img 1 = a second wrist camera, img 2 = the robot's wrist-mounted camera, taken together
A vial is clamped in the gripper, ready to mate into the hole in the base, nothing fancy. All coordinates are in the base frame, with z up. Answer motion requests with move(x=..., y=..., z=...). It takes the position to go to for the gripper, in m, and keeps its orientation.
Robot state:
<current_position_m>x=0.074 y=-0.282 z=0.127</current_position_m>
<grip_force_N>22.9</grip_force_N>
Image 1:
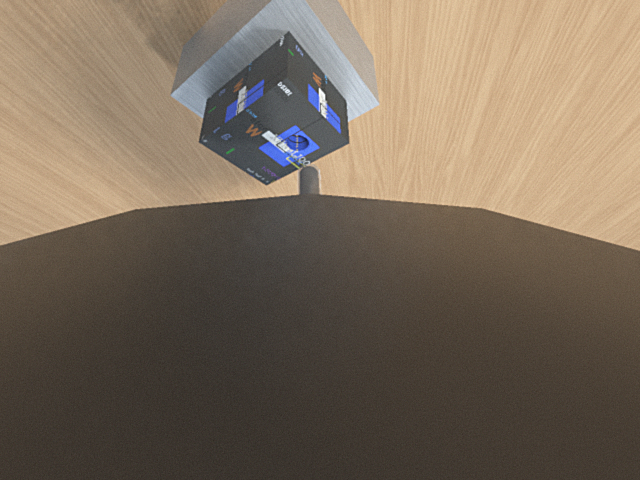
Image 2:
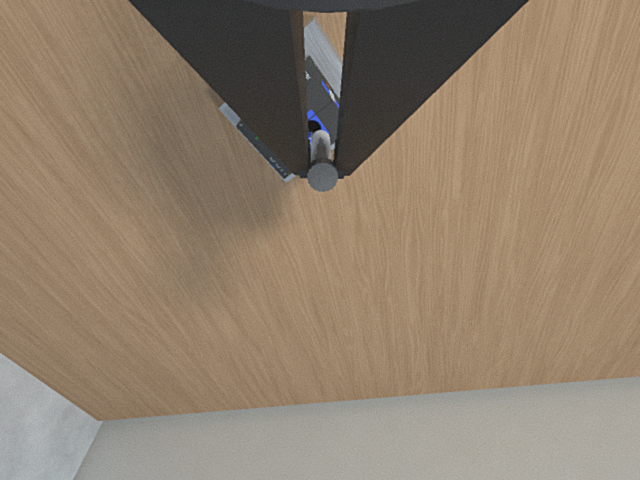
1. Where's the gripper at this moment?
x=0.074 y=-0.282 z=0.127
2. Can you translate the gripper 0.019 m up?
move(x=0.074, y=-0.282, z=0.146)
